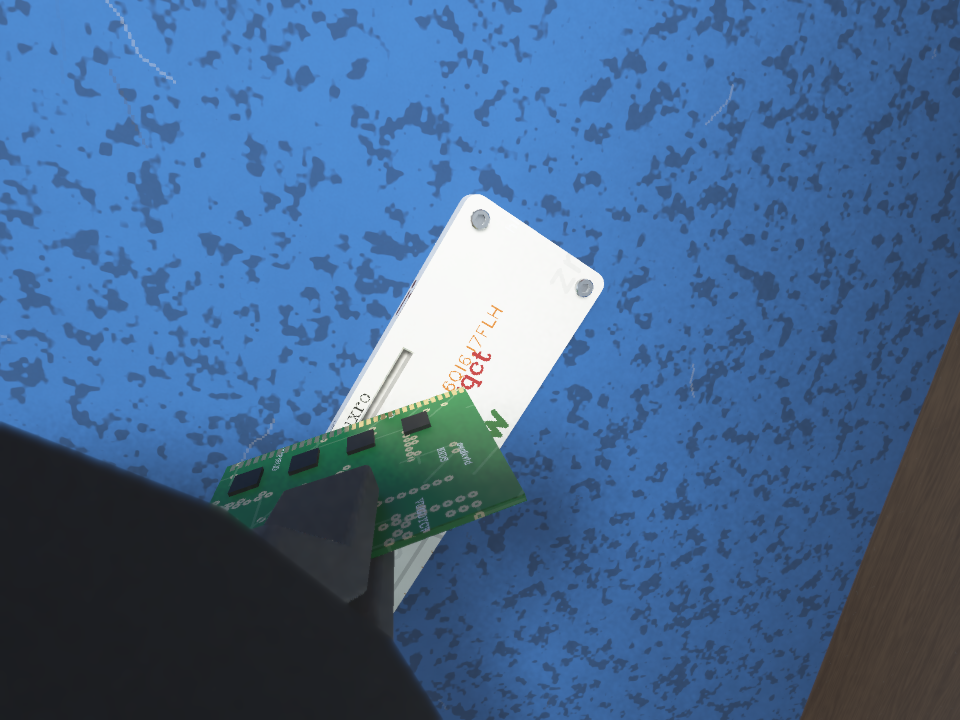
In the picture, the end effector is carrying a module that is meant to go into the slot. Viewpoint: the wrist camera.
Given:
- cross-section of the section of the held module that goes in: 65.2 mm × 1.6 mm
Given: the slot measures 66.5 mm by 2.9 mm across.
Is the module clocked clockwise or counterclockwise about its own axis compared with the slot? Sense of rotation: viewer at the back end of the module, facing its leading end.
clockwise
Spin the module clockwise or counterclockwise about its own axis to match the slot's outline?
counterclockwise
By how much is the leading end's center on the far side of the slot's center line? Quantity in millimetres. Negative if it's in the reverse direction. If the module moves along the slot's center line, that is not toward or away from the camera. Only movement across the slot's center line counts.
-9.2
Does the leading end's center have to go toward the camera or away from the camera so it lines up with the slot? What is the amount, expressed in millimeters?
away, 9.2 mm
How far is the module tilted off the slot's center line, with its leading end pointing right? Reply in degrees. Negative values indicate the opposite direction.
-1
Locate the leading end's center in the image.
x=350, y=427
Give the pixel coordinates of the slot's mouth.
x=349, y=451
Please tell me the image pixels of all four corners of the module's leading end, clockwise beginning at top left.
x=231, y=464, x=459, y=387, x=461, y=392, x=234, y=469
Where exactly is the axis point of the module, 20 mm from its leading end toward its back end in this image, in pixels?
x=348, y=462
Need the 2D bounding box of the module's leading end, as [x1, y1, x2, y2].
[231, 387, 461, 469]
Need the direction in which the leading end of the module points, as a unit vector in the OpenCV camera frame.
[-0.22, -0.29, 0.93]
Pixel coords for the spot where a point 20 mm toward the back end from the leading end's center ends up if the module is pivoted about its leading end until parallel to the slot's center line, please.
x=347, y=463
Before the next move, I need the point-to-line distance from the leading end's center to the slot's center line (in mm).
9.2 mm
